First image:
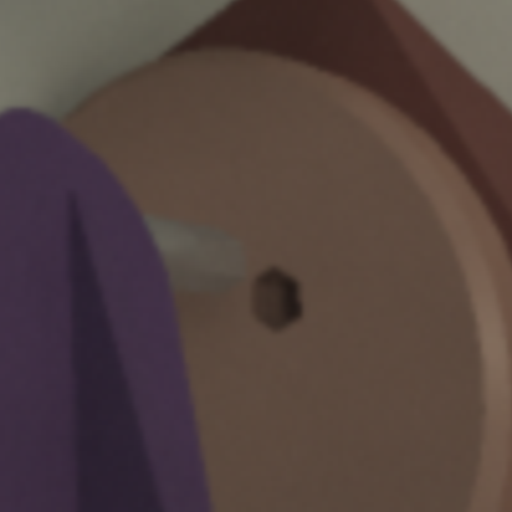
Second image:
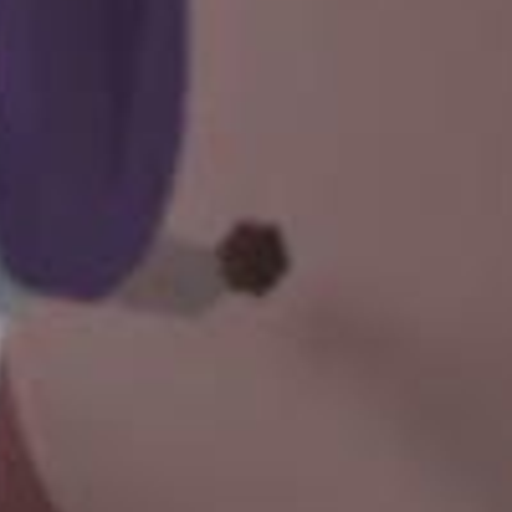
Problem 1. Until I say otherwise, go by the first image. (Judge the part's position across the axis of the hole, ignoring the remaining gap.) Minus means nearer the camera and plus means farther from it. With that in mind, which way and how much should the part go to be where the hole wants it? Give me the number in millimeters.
-1 mm
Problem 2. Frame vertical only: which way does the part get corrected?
Toward the bottom
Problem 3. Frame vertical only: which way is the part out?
Toward the top
